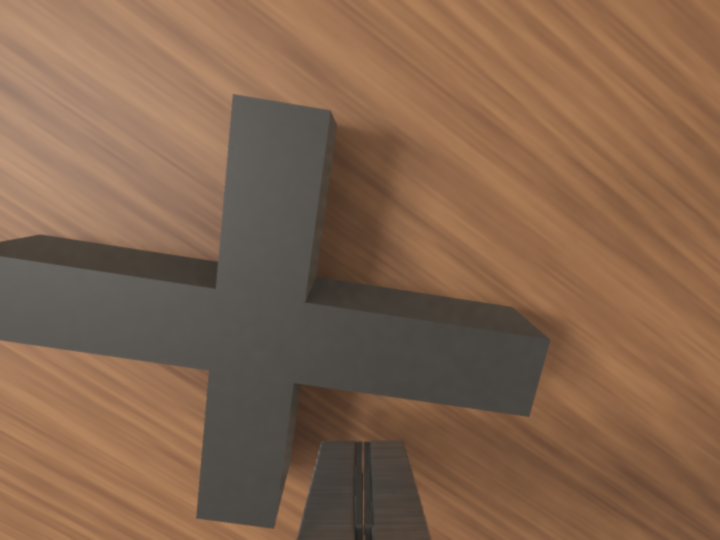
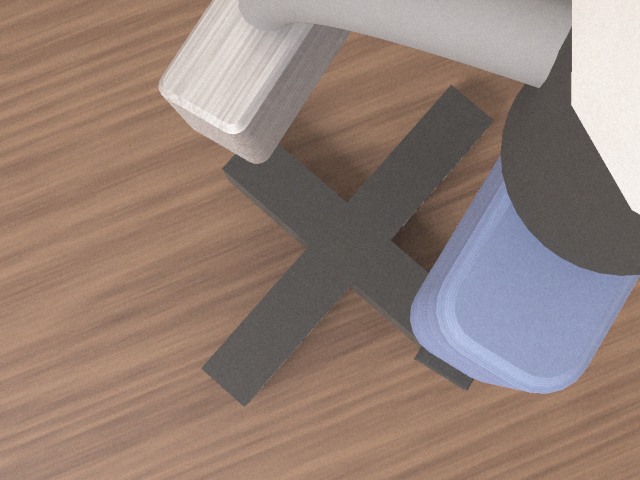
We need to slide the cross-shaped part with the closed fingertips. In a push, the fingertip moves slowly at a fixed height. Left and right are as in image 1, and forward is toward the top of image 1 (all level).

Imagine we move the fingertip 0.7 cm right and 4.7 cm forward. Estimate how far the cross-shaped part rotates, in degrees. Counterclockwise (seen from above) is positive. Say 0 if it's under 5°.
30

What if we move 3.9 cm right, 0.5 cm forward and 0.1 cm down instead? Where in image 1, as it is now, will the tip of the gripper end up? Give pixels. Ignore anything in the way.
(524, 451)

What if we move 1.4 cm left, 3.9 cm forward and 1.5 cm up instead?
(290, 342)
